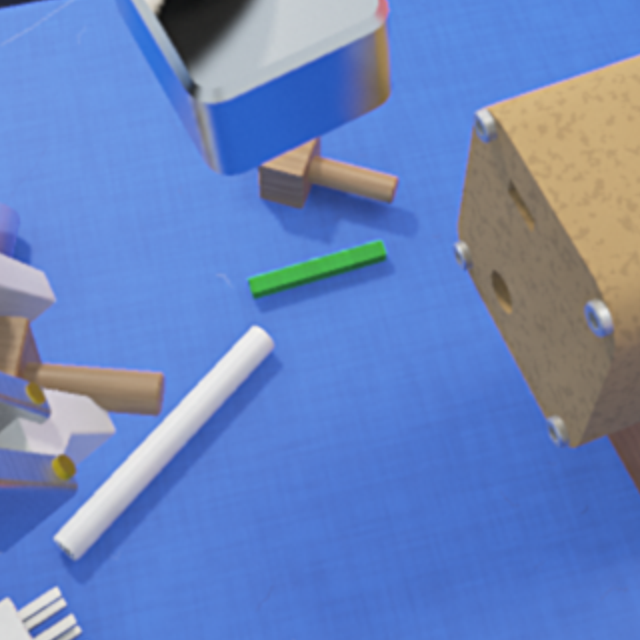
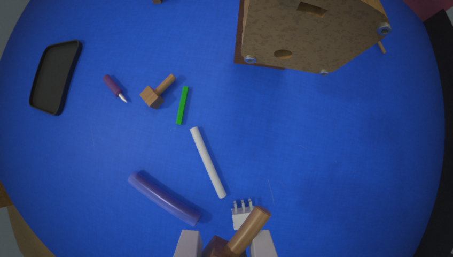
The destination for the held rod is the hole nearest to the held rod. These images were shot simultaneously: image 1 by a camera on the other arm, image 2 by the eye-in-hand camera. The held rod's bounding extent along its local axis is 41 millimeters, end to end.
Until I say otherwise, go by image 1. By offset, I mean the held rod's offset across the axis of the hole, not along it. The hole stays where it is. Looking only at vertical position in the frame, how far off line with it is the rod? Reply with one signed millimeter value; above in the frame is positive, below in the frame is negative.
+4.2 mm
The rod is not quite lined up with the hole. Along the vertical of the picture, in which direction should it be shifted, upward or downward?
Downward
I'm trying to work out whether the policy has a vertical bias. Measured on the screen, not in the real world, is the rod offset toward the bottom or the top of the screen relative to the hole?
Top
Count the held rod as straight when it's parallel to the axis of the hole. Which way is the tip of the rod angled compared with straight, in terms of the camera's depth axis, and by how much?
Toward the camera, 10°
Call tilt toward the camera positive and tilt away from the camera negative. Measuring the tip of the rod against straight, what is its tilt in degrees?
+10°
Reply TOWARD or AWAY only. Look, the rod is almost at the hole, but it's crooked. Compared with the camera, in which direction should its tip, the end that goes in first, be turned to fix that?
AWAY
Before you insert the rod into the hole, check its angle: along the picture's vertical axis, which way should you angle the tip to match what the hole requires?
Up
